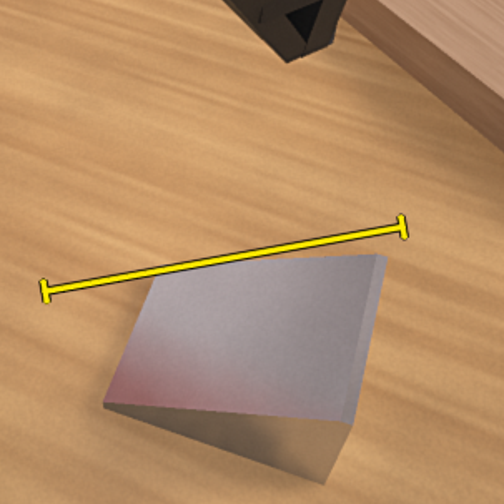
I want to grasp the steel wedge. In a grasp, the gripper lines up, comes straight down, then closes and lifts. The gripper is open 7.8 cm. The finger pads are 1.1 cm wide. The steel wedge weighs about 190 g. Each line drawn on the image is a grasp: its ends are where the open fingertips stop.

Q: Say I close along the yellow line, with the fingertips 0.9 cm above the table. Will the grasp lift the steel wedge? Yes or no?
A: No
